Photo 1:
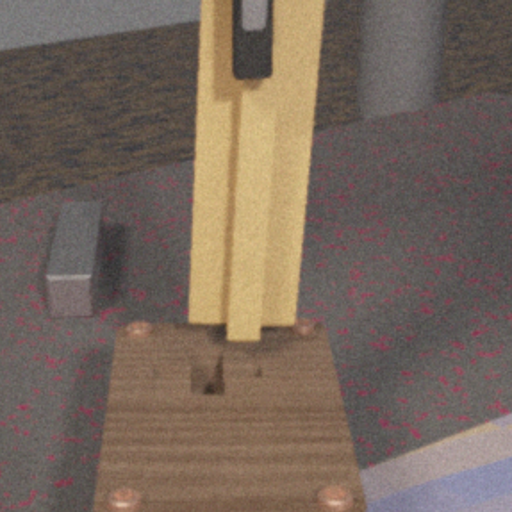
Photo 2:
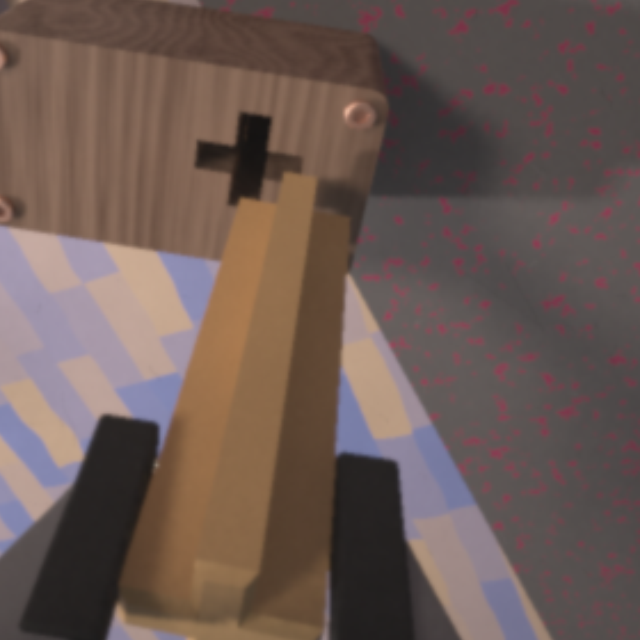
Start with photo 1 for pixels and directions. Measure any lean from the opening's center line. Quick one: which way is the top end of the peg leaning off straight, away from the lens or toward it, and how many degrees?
Toward the lens, 2°

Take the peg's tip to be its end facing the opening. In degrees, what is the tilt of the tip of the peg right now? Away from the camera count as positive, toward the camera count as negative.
+2°

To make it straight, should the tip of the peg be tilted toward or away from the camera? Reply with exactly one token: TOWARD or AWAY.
TOWARD

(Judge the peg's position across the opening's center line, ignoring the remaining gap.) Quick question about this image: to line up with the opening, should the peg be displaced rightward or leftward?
It should be displaced leftward.

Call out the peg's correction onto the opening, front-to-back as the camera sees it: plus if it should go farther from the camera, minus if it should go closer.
-11.5 mm

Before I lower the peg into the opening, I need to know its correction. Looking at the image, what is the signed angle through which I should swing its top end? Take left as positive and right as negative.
3°

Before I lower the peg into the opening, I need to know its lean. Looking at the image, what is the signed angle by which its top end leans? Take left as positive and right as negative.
-3°
